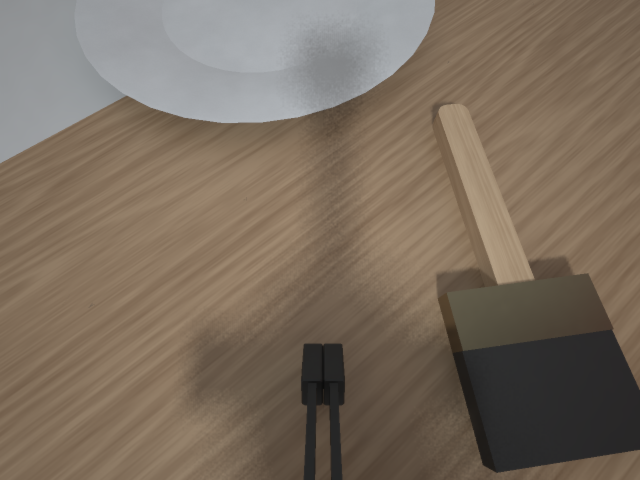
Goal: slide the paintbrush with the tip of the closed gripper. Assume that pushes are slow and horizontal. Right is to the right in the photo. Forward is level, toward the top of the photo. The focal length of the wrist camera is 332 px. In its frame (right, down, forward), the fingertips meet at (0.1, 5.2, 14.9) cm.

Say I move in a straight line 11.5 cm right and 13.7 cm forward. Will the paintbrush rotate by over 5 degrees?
Yes.
